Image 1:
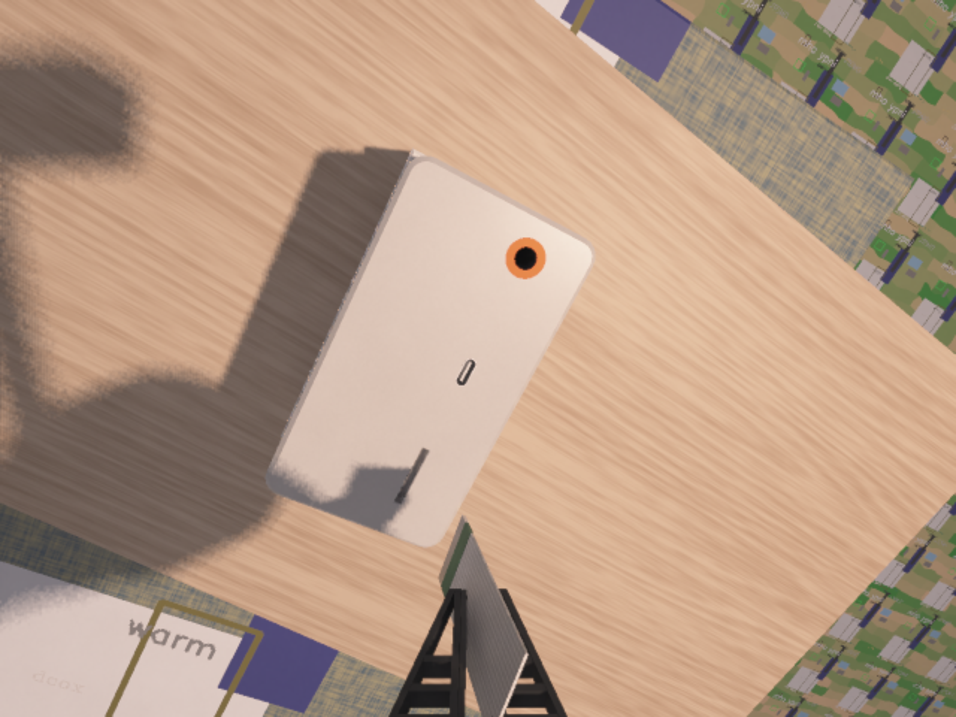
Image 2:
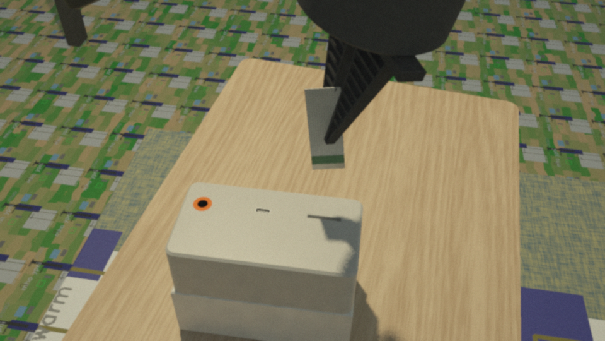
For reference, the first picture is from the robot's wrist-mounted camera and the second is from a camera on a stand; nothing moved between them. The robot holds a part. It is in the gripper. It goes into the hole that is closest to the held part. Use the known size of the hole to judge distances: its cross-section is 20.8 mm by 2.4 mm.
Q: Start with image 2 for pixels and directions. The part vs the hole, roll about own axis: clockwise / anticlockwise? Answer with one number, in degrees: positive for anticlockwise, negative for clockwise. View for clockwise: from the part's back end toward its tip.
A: 5.7

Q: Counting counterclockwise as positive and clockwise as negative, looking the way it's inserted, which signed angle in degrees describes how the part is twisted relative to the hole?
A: 5.7°

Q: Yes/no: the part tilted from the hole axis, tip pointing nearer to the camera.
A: yes

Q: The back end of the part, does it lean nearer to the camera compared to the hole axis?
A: no

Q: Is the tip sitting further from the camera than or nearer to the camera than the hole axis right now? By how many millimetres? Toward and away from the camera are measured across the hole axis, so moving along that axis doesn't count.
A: further, 12 mm

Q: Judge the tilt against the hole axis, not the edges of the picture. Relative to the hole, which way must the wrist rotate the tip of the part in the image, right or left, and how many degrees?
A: Left, 6.6 degrees

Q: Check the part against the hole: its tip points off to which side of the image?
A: Right

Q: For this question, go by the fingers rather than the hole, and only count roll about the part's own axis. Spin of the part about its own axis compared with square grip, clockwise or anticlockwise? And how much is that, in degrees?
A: clockwise, 20.8 deg

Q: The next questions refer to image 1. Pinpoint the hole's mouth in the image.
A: [411, 476]

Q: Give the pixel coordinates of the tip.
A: [451, 546]

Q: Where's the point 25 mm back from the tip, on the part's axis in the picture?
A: [472, 602]

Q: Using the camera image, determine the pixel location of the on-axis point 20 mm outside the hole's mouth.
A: [412, 510]

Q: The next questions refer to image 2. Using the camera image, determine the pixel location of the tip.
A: [328, 168]

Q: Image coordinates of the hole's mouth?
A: [324, 217]

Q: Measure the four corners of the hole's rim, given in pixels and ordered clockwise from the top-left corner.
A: [307, 214], [341, 218], [340, 221], [307, 217]

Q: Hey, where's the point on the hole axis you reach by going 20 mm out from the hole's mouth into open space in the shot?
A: [325, 195]

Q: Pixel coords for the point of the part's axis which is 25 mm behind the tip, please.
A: [326, 133]

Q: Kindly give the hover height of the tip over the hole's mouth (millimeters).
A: 31 mm

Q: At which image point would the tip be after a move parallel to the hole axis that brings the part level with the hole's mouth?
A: [326, 204]

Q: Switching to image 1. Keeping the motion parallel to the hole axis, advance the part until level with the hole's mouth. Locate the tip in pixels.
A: [444, 489]

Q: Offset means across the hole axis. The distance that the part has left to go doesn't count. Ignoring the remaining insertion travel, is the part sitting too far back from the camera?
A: Yes.

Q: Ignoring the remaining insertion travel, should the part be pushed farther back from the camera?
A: No.
